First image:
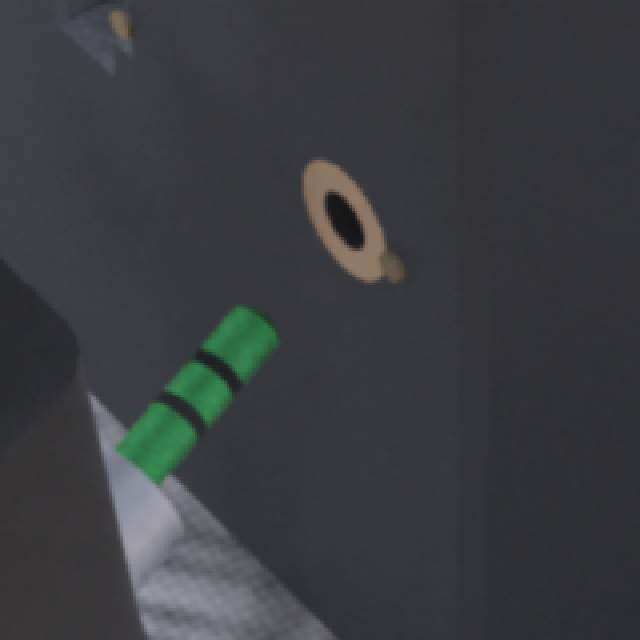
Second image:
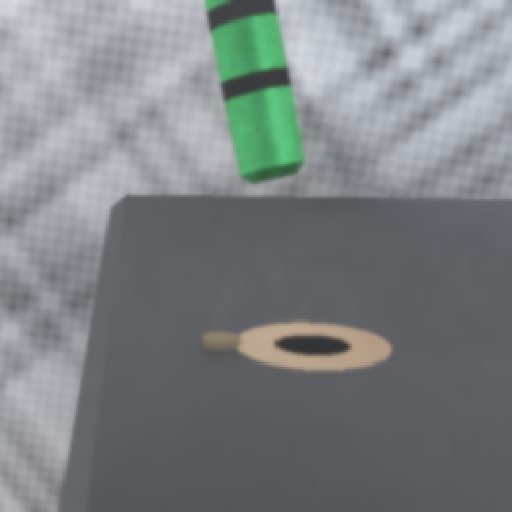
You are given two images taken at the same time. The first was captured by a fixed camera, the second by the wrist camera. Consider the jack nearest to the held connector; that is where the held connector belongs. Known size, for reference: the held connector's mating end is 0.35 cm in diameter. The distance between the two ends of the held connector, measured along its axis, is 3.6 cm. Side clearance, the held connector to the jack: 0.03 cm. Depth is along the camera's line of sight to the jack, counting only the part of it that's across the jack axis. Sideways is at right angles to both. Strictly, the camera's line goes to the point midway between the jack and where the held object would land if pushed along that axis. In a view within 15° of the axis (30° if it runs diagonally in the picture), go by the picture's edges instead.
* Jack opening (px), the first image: (344, 220)
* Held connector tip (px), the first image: (261, 320)
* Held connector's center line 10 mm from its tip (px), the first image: (161, 438)
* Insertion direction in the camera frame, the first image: [0.84, -0.39, 0.38]
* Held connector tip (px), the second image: (274, 178)
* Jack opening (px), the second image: (312, 345)
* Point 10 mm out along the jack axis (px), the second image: (326, 152)
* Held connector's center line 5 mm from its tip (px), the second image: (254, 79)
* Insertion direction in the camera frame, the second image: [-0.01, 0.90, 0.44]
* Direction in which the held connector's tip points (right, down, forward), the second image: [0.22, 0.96, 0.19]
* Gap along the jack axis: 8 mm
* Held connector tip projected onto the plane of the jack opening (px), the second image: (265, 336)
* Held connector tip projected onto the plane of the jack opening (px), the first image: (369, 261)
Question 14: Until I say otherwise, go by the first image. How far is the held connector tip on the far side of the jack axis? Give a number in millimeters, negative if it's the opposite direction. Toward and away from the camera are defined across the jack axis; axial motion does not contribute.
0
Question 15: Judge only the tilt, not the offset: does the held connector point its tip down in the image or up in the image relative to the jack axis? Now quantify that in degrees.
Up, 19.2 degrees
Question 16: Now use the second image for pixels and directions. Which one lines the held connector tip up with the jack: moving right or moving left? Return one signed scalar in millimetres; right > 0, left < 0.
3
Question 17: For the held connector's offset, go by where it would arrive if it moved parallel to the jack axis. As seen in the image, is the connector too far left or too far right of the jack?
Too far left
